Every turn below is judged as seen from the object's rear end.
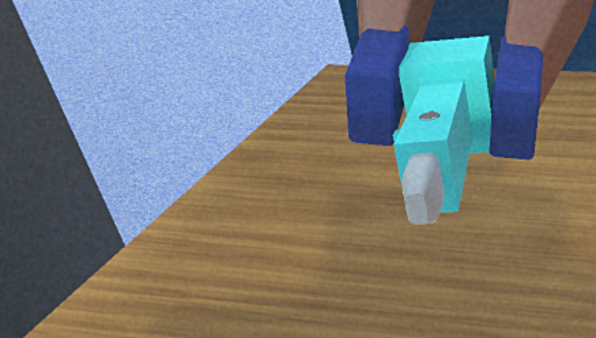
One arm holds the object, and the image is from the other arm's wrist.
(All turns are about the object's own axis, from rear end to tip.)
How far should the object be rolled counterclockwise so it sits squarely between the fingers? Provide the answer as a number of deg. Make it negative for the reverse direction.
11.5
